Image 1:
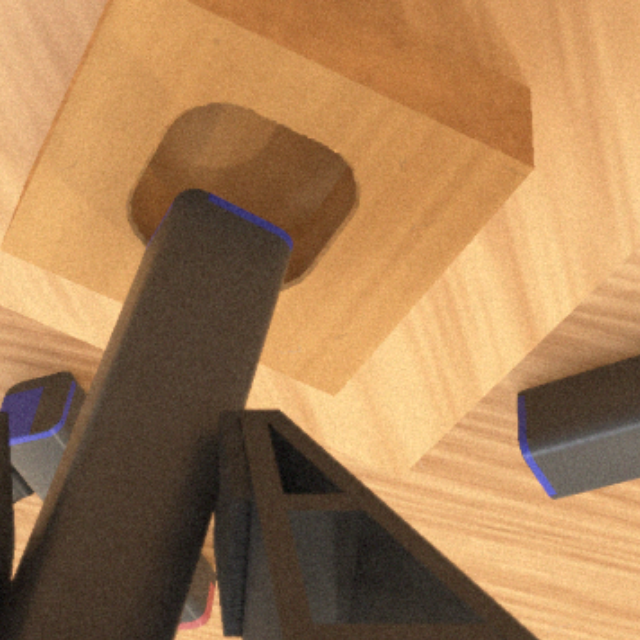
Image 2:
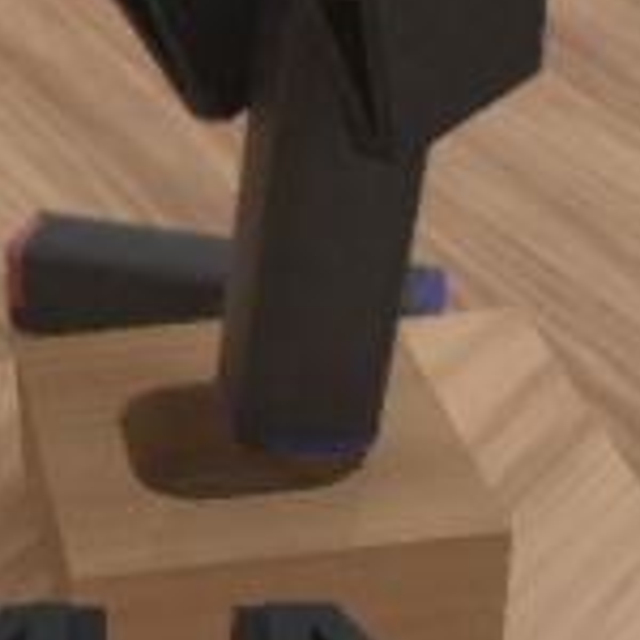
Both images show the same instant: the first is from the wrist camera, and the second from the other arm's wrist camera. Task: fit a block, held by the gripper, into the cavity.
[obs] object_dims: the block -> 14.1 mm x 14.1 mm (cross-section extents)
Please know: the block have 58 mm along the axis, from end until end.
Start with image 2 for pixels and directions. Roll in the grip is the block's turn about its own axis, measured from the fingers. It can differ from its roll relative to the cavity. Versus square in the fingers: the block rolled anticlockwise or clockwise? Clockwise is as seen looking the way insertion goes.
clockwise
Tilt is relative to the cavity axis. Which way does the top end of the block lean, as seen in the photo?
Right
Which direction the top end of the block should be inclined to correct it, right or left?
It should be inclined to the left.
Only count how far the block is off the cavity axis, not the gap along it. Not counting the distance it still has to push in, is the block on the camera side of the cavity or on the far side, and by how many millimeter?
On the far side, 1.5 mm.
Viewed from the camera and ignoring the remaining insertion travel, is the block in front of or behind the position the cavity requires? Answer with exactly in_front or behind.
behind
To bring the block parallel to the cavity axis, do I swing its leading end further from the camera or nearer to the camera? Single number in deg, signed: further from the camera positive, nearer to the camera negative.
-3
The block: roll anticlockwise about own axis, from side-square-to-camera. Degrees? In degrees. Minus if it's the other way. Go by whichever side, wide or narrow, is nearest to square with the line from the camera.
18
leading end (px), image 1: (218, 248)
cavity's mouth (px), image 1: (240, 204)
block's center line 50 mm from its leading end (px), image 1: (82, 630)
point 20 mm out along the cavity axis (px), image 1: (215, 329)
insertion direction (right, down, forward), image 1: [0.20, -0.74, 0.65]
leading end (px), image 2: (295, 412)
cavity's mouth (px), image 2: (238, 433)
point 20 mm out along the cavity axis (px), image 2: (237, 241)
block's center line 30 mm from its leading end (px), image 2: (338, 121)
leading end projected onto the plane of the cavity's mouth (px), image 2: (295, 426)
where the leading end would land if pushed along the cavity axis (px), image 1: (219, 240)
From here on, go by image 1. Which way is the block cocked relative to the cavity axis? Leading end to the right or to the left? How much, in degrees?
right, 6 deg
